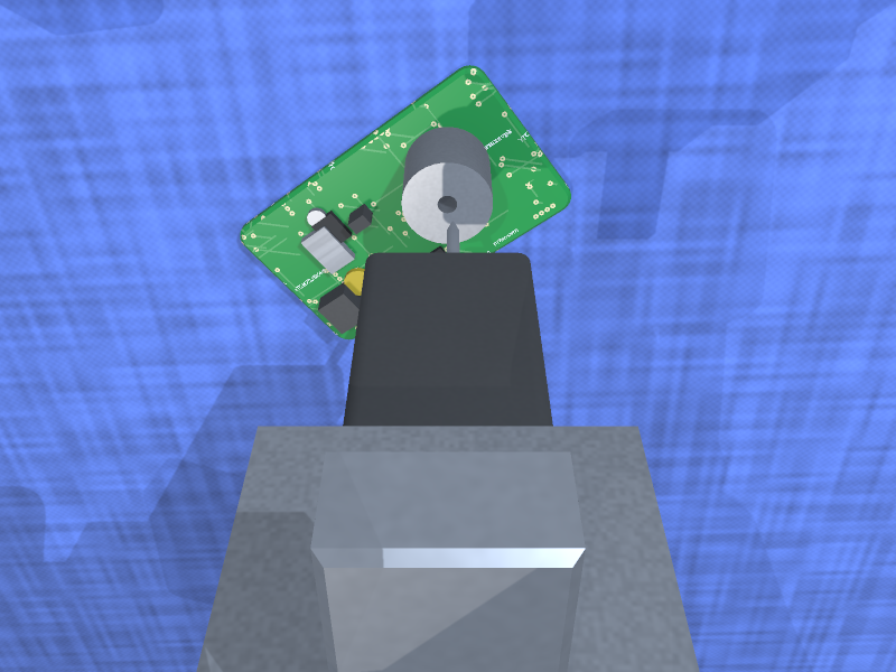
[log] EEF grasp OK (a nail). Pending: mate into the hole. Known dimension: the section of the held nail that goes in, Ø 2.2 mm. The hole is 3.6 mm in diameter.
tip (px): (452, 221)
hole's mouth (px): (447, 204)
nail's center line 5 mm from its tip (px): (453, 236)
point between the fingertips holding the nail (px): (448, 333)
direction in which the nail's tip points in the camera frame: [0.00, -0.61, 0.79]
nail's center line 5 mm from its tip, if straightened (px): (453, 236)
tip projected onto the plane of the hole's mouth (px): (452, 204)

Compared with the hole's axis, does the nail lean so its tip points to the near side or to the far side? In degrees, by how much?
0°

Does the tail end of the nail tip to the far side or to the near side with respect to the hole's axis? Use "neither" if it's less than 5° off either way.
neither

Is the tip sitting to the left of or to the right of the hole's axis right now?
right
